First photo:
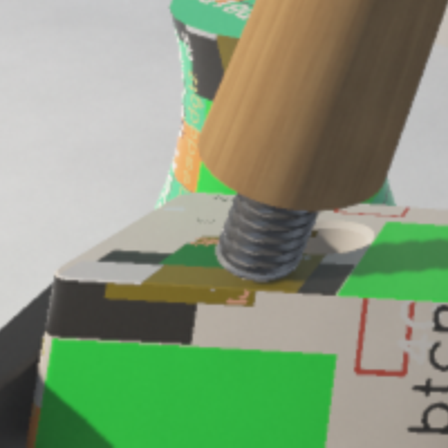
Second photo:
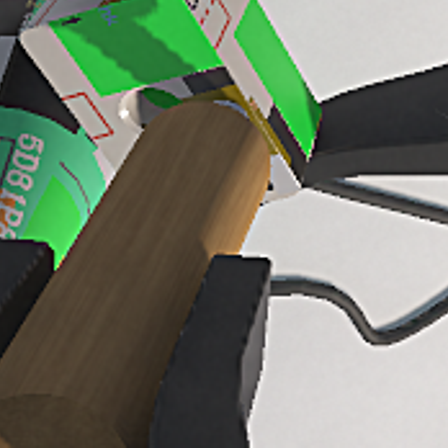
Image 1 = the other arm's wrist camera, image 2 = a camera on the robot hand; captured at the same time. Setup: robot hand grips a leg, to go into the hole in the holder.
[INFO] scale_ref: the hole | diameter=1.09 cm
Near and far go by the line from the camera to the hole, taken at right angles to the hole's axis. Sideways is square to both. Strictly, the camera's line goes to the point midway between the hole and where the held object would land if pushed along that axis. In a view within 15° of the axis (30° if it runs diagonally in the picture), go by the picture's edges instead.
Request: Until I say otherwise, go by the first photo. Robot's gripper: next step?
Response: Swing the leg's rear end 12° left and 17° to the far side, pivoting on its tip. Shift the leg 7.8 mm right and 10.0 mm to the far side. Then slide it straight in.
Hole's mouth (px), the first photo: (326, 236)
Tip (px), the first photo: (258, 254)
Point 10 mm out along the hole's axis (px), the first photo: (336, 160)
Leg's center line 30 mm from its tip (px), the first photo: (345, 29)
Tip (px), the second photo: (222, 126)
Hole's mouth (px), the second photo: (154, 114)
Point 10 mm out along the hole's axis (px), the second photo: (130, 160)
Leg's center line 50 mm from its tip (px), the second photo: (116, 329)
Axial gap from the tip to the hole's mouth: 1.8 mm
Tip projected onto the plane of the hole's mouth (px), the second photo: (226, 118)
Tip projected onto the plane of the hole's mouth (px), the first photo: (256, 269)
